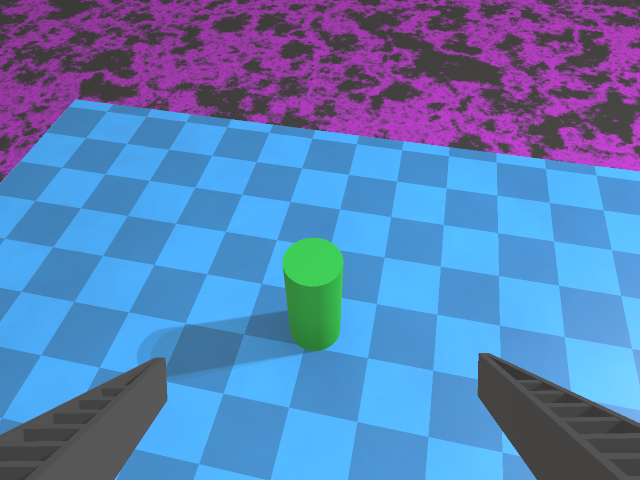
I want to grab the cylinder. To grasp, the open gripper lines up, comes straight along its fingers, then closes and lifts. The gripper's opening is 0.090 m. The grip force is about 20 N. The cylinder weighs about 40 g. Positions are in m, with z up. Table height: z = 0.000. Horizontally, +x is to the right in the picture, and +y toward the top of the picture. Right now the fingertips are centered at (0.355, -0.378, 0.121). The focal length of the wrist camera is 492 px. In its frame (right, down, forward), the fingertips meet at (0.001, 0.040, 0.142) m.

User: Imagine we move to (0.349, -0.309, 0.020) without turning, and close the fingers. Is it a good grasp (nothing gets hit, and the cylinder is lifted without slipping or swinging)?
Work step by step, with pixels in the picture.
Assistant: Open fingertips: (227, 333) and (394, 331)
Their height above the table: 0.020 m
Way in: clear.
The fingers overlap it by 0.008 m from their tips.
They meet a corner or a slope.
That's too steep for friction to hold.
Answer: No.
